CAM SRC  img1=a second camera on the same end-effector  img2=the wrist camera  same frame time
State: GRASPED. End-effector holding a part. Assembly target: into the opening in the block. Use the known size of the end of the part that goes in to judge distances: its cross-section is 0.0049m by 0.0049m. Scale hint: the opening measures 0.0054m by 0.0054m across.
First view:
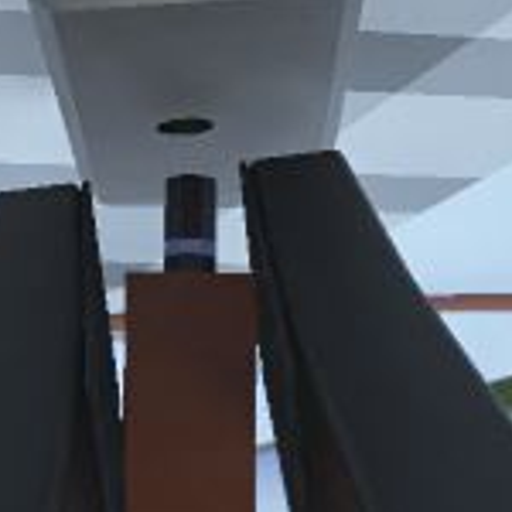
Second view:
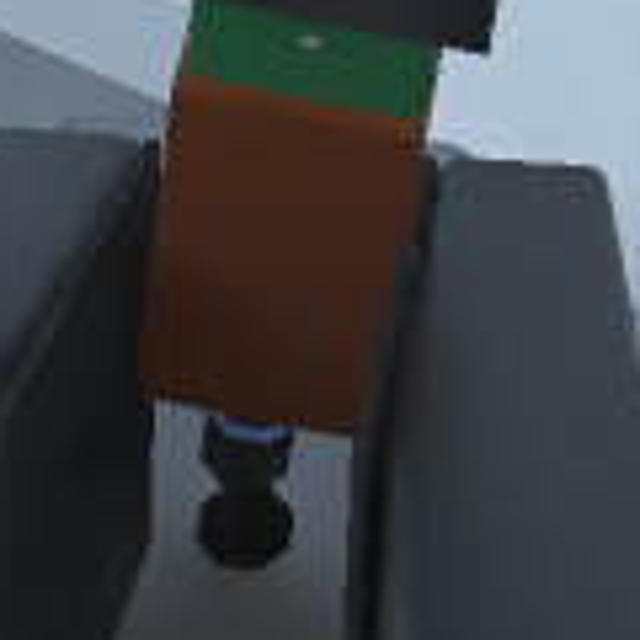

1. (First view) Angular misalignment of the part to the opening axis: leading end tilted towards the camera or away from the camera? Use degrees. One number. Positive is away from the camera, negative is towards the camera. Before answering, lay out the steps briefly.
Leading end at (191, 181)
20 mm back along its center line: (189, 391)
If it were straight, that would be at (205, 390)
The difference has a component of 0.1 px away from the camera
At about 1.64 px/mm, that's 0.1 / 1.64 = 0.1 mm
Its rear end leans asin(0.1 / 20) = 0° that way
=> 0
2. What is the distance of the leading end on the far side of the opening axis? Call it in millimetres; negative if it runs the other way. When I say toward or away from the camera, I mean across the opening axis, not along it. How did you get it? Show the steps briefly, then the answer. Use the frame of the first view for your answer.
The first view: leading end at (191, 181), opening at (185, 126)
The second view: leading end at (246, 453), opening at (244, 526)
Let g be the gap along the axis, d the offset away from the first view's camera, and s the offset to the right in the first view
s ≈ 0.2 mm
In the first view it looks 5.2 mm out along the axis: 0.96 g + 0.29 d = 5.2
In the second view it looks 4.0 mm out along the axis: 0.45 g + 0.89 d + 0.11 s = 4.0
Solving: g = 4.8 mm, d = 2.0 mm
=> 2.0
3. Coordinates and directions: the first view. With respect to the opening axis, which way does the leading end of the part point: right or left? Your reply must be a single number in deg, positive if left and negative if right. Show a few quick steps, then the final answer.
Leading end at (191, 181)
20 mm back along its center line: (189, 391)
If it were straight, that would be at (205, 390)
The difference has a component of 16.3 px left
At about 10.88 px/mm, that's 16.3 / 10.88 = 1.5 mm
Its rear end leans asin(1.5 / 20) = 4° that way, so its leading end points right
=> -4
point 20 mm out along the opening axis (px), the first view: (199, 335)
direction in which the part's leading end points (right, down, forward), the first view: [0.02, -0.96, 0.28]
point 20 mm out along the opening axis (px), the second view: (244, 348)
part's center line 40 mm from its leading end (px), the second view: (314, 35)
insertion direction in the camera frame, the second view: [-0.07, 0.58, 0.81]
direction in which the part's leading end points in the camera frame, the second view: [-0.14, 0.58, 0.81]
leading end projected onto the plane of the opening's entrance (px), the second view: (246, 492)
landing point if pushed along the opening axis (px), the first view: (187, 132)
